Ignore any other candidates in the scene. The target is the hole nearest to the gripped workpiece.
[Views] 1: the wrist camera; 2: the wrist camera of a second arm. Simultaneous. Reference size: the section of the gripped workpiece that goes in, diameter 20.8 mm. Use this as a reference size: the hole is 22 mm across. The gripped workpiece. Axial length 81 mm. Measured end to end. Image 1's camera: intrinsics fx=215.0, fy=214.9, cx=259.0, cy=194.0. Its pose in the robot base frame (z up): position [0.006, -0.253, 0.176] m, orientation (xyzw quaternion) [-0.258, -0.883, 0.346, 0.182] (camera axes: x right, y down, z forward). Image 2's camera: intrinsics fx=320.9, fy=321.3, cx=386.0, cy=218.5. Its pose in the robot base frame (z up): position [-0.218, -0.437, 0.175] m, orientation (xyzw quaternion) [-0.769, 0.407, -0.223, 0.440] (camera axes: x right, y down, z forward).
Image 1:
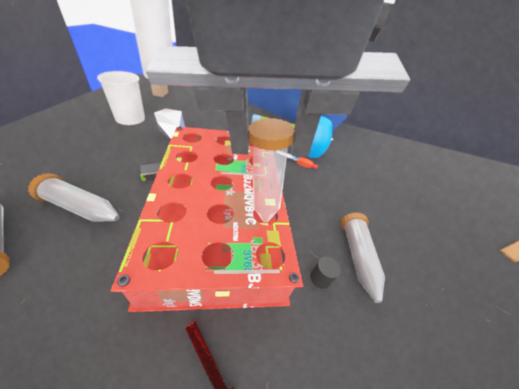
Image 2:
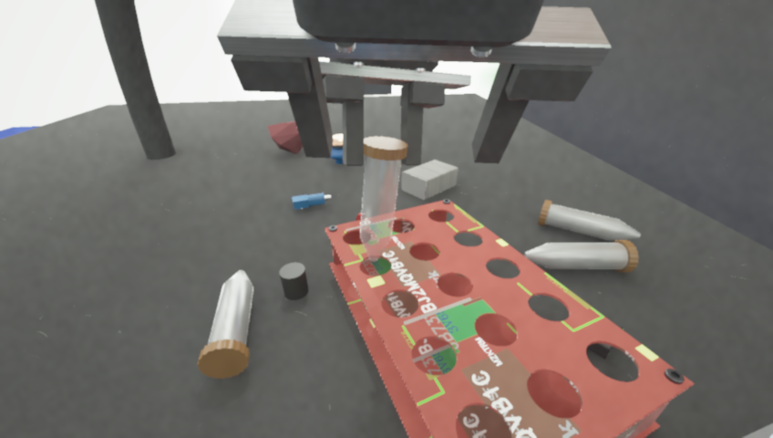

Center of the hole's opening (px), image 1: (265, 214)
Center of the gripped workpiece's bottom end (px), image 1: (265, 219)
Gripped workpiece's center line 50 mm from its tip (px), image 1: (268, 172)
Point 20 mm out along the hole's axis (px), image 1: (269, 198)
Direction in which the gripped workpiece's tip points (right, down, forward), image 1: [-0.02, 0.71, 0.70]
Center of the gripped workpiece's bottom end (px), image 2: (373, 259)
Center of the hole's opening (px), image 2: (375, 265)
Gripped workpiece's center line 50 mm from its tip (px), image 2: (379, 192)
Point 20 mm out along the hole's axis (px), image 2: (374, 240)
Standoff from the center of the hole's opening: 0.6 mm
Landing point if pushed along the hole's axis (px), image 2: (373, 260)
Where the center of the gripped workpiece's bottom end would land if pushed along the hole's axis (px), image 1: (265, 220)
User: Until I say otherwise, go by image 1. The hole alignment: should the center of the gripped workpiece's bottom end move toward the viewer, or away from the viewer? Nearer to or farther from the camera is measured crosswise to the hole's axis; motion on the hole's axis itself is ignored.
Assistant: Away
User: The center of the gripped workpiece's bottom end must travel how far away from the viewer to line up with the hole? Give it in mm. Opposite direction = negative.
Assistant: 5.9
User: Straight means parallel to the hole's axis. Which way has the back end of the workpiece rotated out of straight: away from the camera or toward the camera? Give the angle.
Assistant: Toward the camera, 2°
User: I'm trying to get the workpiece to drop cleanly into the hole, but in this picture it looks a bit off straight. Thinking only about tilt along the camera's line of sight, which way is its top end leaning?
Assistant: Toward the camera
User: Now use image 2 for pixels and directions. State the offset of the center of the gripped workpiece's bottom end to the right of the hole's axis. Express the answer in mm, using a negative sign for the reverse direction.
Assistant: -1.5
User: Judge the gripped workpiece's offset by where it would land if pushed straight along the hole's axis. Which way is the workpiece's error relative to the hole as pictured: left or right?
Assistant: Left
